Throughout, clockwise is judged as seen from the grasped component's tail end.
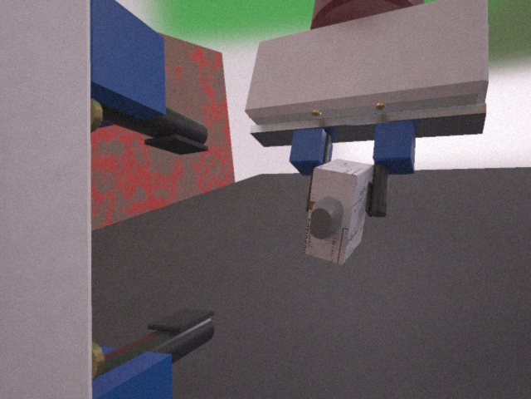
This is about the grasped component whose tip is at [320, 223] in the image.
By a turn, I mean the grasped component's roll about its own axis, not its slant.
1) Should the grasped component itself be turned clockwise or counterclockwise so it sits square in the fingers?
Clockwise
